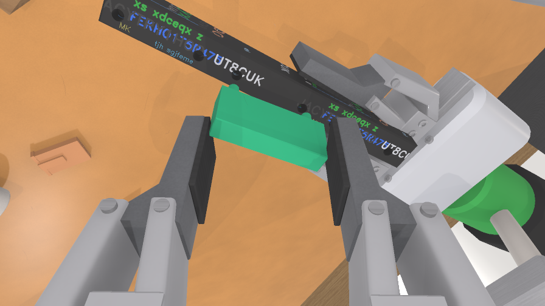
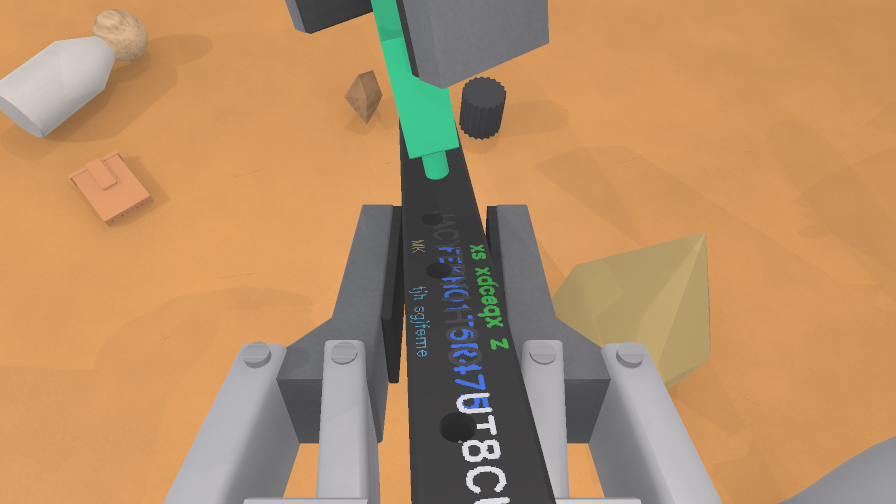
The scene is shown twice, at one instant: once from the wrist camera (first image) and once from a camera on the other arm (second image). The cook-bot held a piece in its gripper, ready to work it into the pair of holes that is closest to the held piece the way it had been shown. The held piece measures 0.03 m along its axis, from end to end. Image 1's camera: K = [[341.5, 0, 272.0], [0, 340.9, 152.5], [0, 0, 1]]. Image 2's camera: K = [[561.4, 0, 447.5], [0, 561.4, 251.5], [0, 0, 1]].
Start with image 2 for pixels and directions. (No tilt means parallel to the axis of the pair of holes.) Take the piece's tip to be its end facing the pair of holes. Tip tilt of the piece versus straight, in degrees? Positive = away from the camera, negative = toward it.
+4°

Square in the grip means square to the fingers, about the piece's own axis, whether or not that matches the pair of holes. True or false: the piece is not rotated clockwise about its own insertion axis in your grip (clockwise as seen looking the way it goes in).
False

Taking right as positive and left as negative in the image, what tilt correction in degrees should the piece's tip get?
-10°

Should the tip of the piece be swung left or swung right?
It should be swung left.

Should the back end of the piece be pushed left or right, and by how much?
Right, 10°

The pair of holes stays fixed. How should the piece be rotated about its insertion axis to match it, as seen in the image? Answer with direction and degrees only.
clockwise 4 degrees
